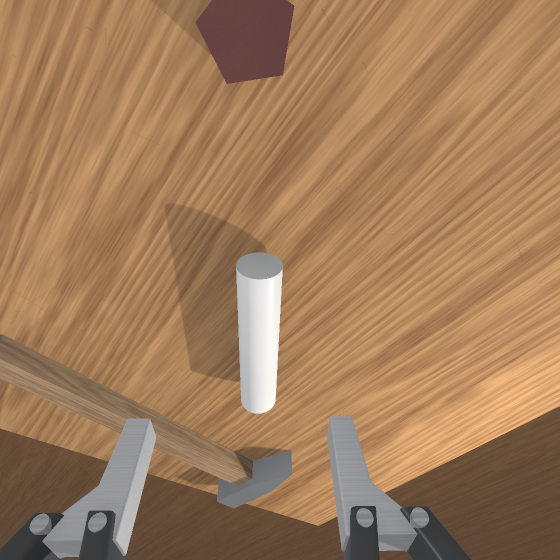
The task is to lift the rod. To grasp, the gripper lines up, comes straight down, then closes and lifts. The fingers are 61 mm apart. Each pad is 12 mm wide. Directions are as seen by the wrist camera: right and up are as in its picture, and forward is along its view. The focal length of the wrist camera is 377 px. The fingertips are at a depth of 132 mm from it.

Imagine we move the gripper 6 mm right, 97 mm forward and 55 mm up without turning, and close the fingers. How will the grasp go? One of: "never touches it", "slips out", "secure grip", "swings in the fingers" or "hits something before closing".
secure grip

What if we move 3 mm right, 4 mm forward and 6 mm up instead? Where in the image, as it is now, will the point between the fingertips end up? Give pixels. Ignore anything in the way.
(251, 405)

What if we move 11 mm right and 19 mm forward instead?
(274, 409)

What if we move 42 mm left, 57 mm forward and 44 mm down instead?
(168, 471)

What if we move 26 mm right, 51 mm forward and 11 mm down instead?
(306, 410)
